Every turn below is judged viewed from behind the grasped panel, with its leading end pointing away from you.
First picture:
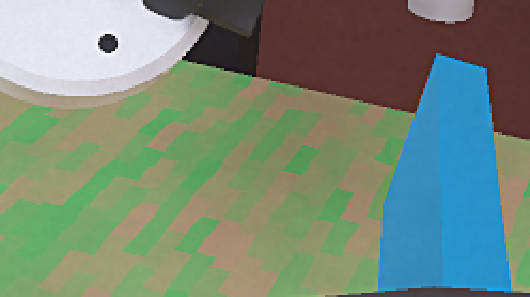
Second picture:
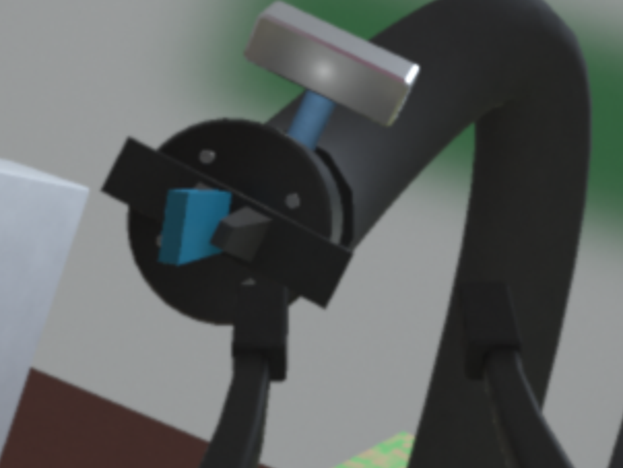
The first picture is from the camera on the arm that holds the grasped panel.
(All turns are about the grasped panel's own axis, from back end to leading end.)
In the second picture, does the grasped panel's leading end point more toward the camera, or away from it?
toward

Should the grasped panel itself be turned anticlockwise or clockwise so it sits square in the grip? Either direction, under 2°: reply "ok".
anticlockwise

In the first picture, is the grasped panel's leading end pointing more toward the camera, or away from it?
away

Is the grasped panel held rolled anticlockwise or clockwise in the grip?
clockwise
